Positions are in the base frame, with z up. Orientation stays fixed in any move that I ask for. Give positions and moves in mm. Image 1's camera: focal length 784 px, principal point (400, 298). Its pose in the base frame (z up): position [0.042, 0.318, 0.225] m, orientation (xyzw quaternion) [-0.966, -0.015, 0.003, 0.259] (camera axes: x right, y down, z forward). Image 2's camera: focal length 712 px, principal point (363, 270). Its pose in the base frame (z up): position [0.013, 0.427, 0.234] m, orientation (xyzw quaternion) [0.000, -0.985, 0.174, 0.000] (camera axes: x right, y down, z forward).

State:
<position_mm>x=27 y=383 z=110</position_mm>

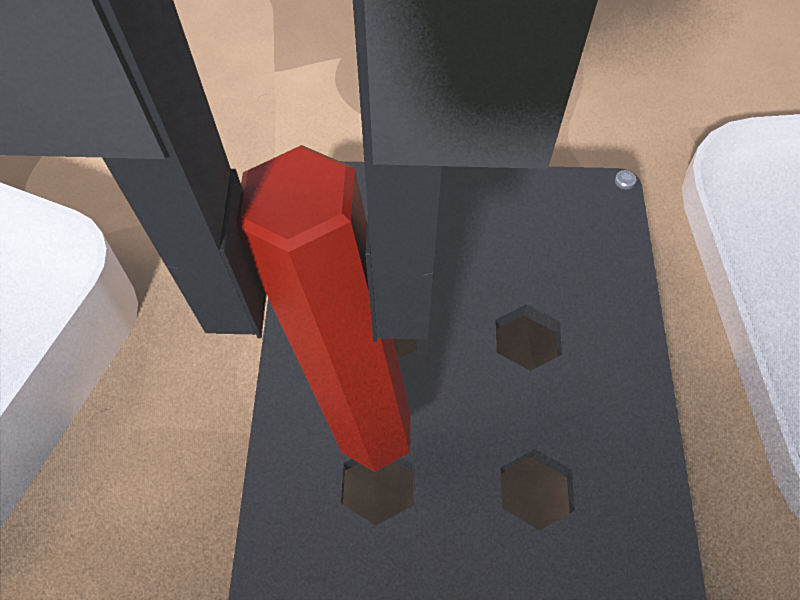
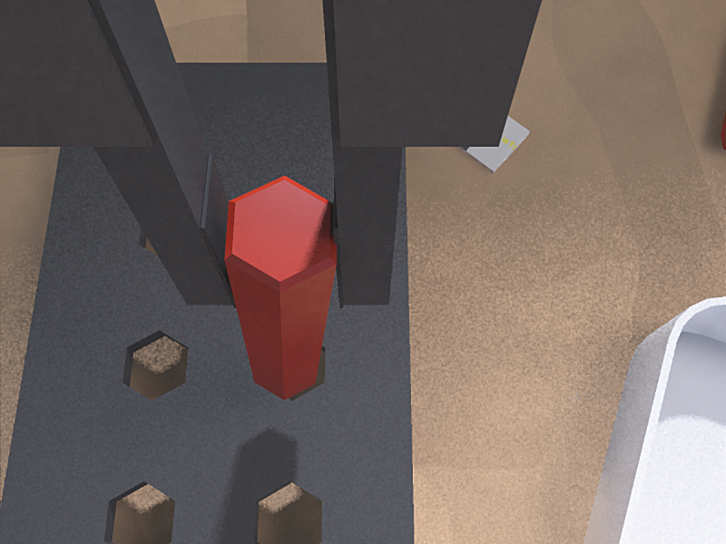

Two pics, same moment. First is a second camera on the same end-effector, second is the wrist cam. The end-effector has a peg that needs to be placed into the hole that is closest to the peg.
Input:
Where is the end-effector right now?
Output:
x=27 y=383 z=110
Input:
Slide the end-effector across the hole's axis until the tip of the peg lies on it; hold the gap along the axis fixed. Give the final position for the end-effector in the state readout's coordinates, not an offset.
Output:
x=27 y=378 z=110
